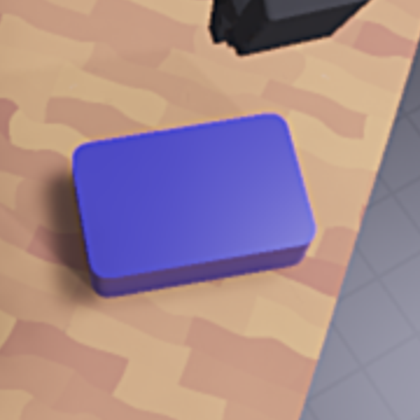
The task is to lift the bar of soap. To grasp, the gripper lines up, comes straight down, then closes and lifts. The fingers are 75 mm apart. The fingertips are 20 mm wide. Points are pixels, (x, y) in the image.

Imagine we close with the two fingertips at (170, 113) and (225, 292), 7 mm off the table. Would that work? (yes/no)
yes
